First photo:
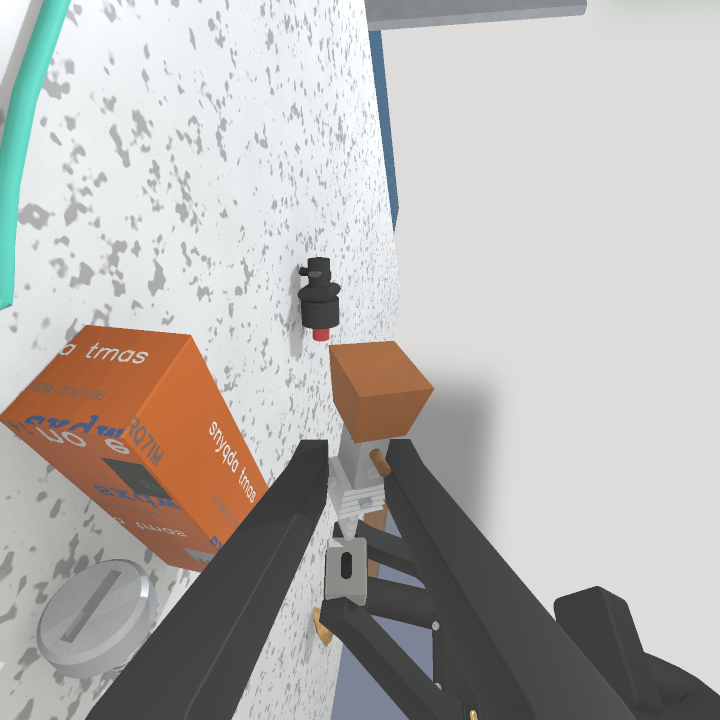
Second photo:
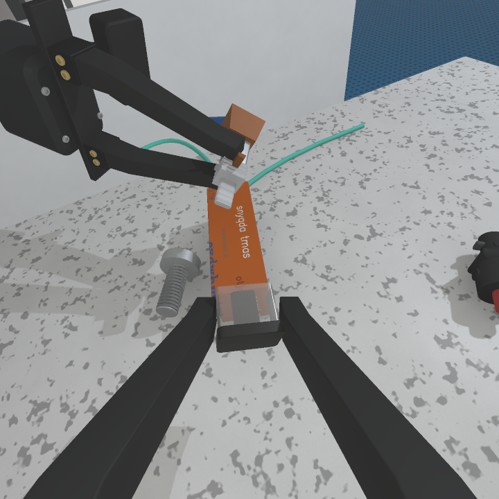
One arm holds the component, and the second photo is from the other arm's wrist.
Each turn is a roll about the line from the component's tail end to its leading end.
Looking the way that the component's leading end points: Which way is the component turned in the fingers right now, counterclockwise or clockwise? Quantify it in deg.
counterclockwise, 21°
